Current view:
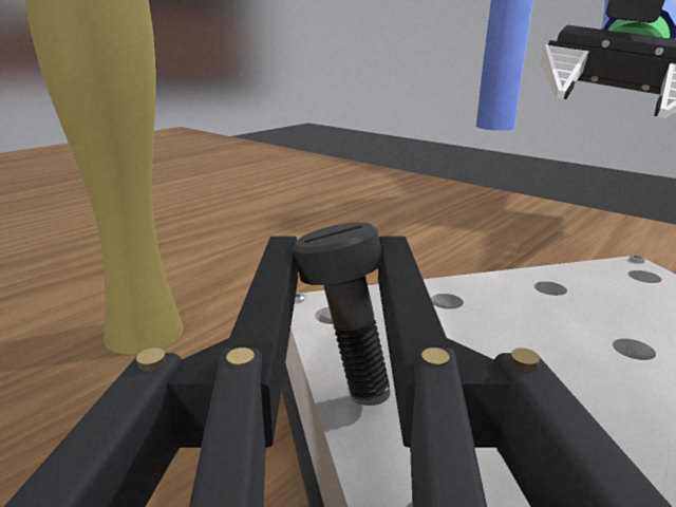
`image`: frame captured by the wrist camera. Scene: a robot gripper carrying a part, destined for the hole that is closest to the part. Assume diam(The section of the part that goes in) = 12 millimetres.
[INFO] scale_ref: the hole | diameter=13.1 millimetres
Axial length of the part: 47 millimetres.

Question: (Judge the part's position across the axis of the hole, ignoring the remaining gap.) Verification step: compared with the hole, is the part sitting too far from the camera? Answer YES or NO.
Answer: NO
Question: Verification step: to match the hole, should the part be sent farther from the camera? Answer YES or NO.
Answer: YES
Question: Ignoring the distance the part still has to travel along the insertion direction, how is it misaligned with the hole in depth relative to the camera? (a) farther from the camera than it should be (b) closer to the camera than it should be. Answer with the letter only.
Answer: b
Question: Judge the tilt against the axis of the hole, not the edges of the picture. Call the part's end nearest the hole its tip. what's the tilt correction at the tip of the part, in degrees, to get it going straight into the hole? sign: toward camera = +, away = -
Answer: -6.4°
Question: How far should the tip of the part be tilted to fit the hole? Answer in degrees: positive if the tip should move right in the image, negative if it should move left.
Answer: -13.2°
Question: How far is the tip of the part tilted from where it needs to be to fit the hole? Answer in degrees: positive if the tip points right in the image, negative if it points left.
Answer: +13.2°
